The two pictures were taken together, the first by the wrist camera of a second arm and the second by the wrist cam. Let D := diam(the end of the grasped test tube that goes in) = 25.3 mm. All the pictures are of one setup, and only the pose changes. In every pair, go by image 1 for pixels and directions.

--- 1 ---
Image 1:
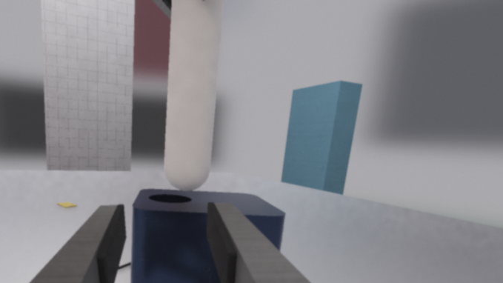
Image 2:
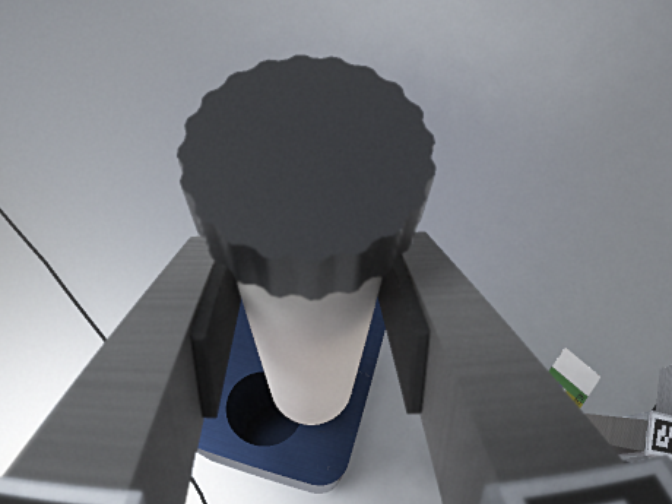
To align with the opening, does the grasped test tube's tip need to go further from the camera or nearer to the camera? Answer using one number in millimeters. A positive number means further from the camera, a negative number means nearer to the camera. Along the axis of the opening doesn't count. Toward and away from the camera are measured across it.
14
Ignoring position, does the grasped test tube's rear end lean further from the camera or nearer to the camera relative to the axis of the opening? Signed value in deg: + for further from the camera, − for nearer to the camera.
0

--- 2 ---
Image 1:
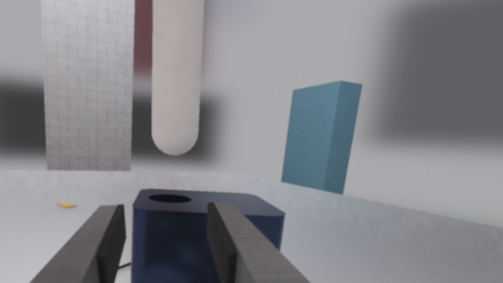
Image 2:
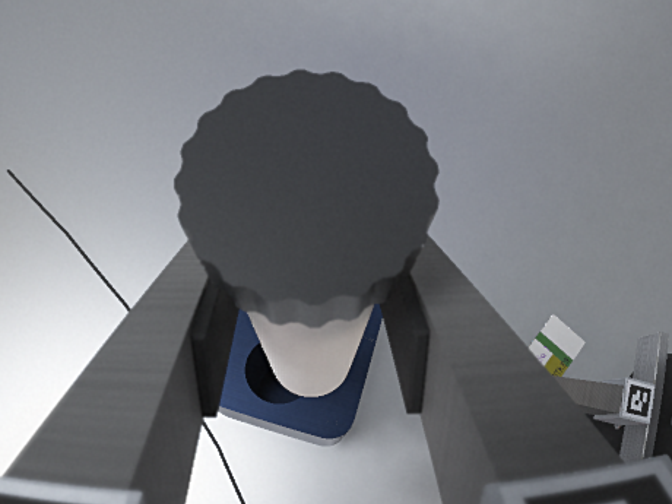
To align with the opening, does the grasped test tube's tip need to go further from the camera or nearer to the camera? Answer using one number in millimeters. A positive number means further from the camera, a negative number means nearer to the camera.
13
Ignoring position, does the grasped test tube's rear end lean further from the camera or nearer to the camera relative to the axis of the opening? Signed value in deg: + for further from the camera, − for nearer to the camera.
0
